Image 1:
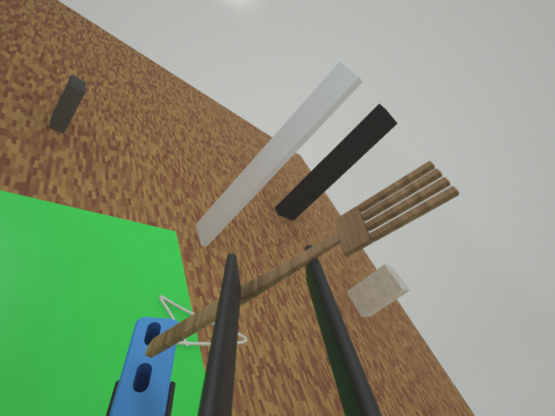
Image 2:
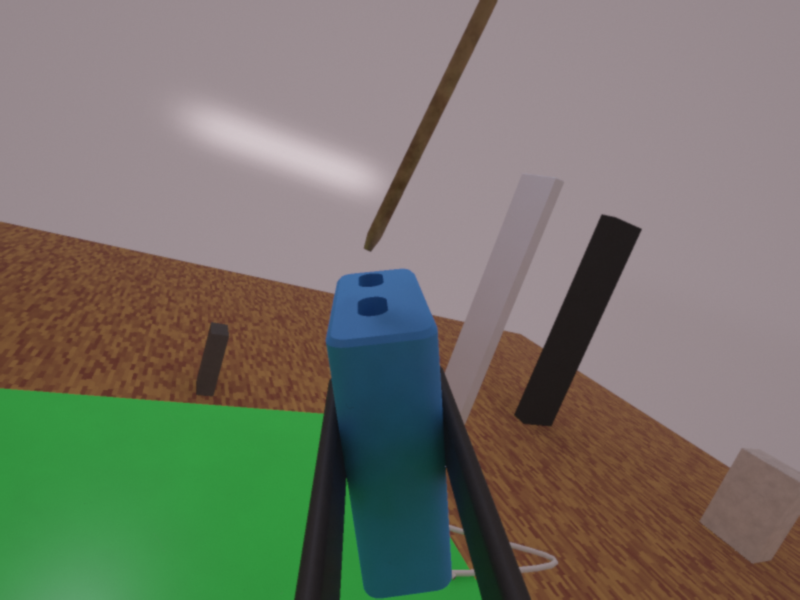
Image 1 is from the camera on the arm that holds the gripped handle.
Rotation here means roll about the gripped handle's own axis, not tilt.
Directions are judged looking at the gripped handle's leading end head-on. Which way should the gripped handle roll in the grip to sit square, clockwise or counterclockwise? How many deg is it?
8 degrees clockwise
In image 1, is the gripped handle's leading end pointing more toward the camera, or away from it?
away
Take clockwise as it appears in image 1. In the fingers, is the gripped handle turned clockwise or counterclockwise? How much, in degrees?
8 degrees clockwise
